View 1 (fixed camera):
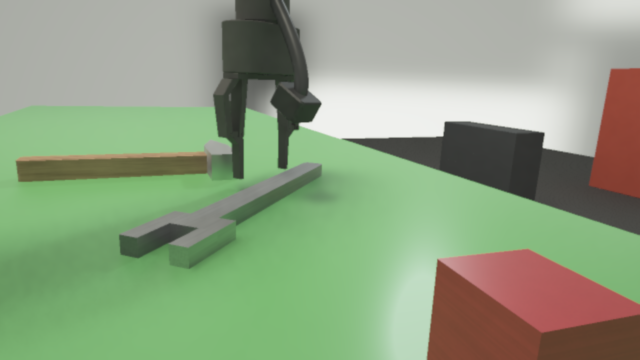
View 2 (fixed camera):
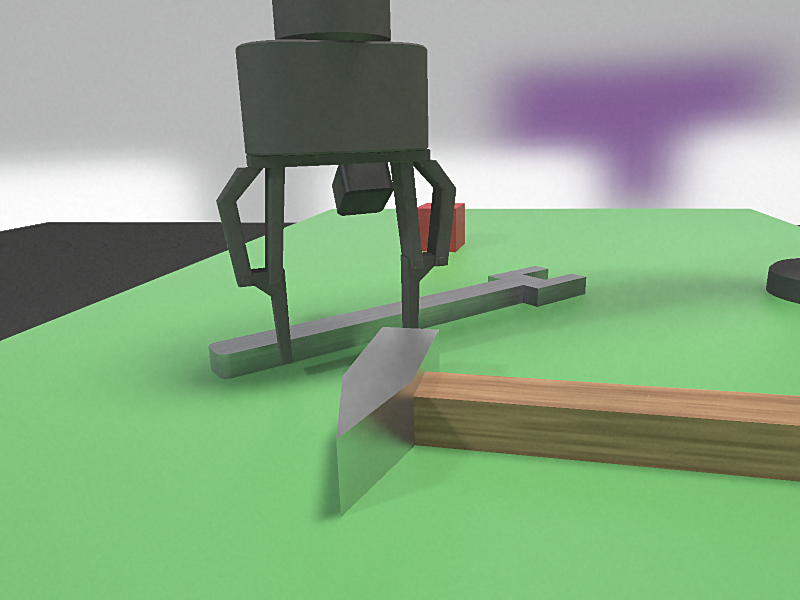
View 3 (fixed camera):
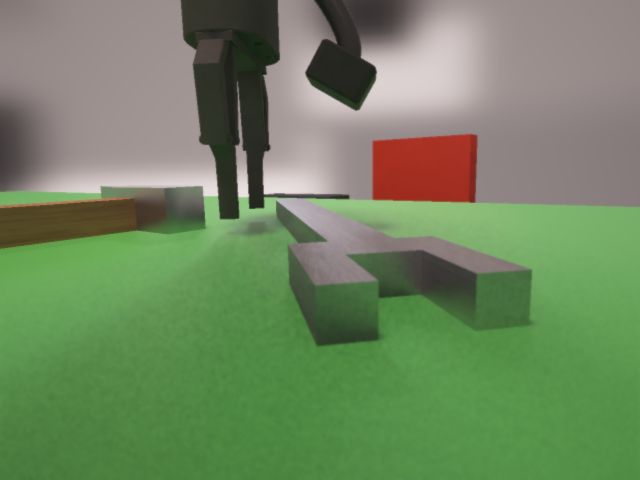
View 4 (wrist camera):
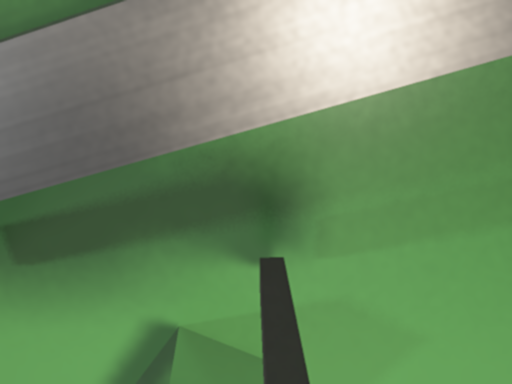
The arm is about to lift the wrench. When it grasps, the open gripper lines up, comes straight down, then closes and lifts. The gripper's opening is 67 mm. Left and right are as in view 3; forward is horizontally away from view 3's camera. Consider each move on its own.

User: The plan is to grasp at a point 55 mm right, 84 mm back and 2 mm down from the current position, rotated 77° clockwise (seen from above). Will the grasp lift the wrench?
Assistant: Yes.

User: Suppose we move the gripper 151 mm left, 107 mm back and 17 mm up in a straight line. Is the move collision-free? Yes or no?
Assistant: No

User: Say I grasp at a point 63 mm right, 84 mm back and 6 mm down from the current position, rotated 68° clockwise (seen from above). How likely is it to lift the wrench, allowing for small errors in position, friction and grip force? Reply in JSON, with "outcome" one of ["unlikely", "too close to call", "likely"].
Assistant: {"outcome": "likely"}

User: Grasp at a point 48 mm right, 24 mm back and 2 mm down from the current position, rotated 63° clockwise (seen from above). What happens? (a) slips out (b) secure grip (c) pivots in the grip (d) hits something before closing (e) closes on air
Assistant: c

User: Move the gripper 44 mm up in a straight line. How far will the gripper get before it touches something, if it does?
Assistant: All the way

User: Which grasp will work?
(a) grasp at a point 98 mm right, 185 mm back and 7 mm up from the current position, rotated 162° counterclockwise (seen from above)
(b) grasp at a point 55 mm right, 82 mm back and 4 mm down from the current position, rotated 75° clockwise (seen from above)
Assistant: (b)

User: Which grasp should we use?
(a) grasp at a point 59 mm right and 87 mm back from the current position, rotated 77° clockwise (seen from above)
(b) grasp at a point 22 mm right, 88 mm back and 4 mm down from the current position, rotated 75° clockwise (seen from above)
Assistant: (a)

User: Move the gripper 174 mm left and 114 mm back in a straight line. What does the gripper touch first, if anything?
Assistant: The hammer
